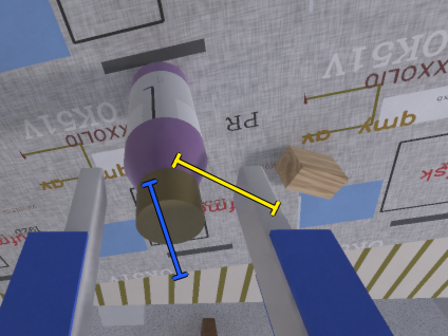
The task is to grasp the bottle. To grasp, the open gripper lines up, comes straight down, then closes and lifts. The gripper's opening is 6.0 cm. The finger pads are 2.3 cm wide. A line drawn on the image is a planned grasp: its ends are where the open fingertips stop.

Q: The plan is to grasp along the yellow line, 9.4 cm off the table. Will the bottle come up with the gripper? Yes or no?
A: No
